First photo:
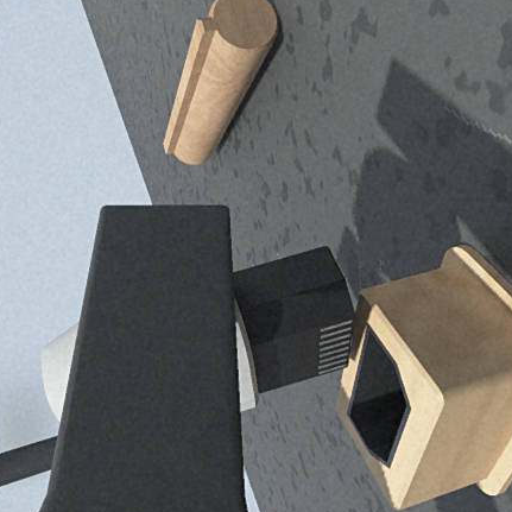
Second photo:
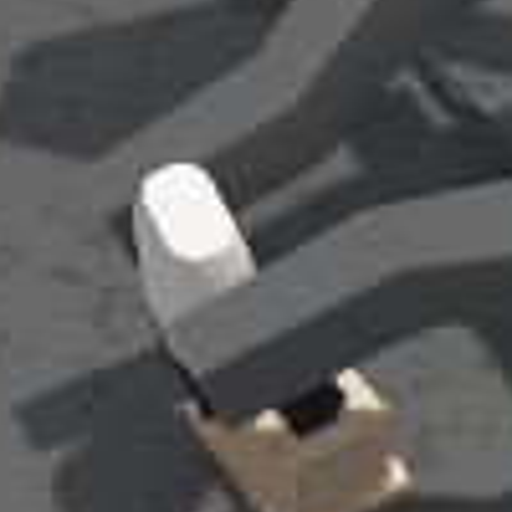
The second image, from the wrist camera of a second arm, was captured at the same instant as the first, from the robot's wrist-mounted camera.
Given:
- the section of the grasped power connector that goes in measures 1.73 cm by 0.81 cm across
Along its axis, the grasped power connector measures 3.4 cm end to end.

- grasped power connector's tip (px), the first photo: (338, 314)
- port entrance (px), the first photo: (377, 404)
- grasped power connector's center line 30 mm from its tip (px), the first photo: (96, 386)
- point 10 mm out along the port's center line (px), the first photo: (299, 429)
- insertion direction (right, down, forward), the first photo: [0.95, -0.23, 0.20]
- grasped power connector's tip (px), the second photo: (207, 362)
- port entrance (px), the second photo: (292, 380)
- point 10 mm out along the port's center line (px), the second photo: (288, 328)
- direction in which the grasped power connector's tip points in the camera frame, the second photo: [0.06, 0.60, 0.80]
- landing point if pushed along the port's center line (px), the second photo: (208, 370)
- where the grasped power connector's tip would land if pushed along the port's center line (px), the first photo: (350, 310)

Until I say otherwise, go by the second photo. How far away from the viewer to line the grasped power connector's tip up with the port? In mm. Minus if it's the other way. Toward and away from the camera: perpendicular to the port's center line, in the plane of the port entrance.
-3

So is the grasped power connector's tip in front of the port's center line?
no

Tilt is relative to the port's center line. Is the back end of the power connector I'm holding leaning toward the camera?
Yes.

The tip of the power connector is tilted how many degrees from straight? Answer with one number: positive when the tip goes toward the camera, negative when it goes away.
-9°

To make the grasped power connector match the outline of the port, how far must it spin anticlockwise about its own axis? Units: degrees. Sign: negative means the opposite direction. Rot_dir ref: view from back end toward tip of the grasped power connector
8

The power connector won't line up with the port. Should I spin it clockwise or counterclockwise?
Spin it 8° counterclockwise.
